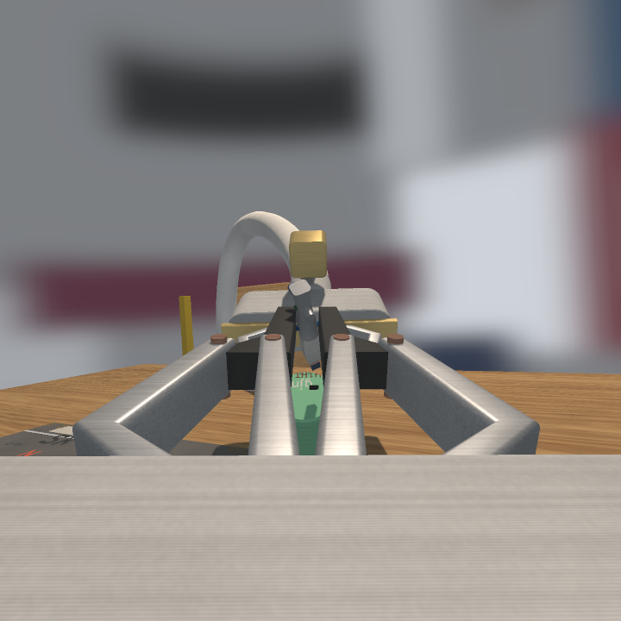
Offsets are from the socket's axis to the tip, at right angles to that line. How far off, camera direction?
3.3 mm too far from the camera.
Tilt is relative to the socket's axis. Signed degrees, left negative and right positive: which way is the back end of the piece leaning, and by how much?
-5.0°
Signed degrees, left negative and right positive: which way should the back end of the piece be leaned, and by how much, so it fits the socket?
+5.0°
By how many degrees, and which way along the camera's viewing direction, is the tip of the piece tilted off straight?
8.7° away from the camera
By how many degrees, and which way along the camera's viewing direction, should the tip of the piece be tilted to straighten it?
8.7° toward the camera
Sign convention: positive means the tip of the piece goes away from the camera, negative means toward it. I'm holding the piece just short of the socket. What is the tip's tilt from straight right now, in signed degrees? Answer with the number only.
8.7
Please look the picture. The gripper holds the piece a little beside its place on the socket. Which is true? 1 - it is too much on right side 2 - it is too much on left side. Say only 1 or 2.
1
